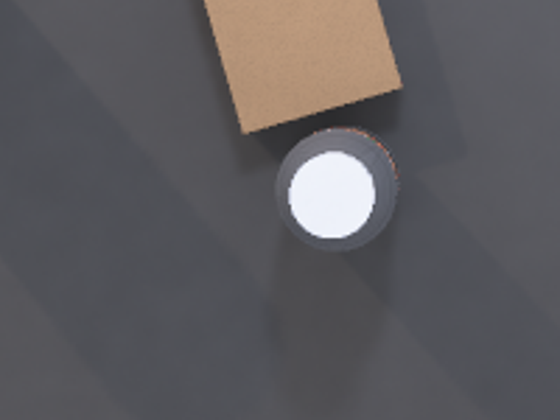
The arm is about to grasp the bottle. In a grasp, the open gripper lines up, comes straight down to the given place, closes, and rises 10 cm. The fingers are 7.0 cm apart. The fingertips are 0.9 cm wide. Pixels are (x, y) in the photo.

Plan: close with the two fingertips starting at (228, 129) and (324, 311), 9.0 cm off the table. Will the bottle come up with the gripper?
No
